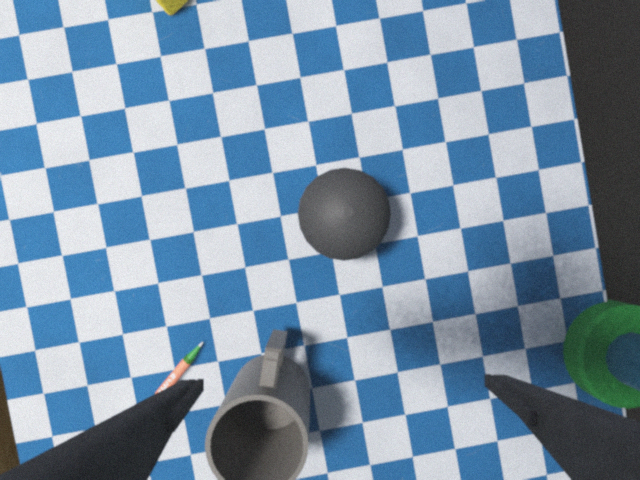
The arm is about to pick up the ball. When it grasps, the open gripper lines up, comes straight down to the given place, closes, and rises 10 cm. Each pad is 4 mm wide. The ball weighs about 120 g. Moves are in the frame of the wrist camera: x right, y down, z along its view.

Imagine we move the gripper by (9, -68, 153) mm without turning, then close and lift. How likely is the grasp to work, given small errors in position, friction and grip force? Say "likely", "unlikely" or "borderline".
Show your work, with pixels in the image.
Open fingertips: (281, 216) and (404, 215)
Their height above the table: 39 mm
Way in: clear.
The fingers overlap it by 34 mm from their tips.
Width at the pads: 72 mm
Once gripped, the pads press on it about 10° from head-on.
Weight: about 120 g
Center of mass: (344, 214), 1 mm horizontally from the middle of where it's gripped
The pads can hold that.
Answer: likely

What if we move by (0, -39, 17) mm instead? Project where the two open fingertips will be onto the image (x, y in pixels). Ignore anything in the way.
(219, 268) and (463, 265)

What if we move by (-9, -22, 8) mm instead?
(186, 315) and (448, 312)

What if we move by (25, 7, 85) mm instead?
(295, 336) and (459, 334)
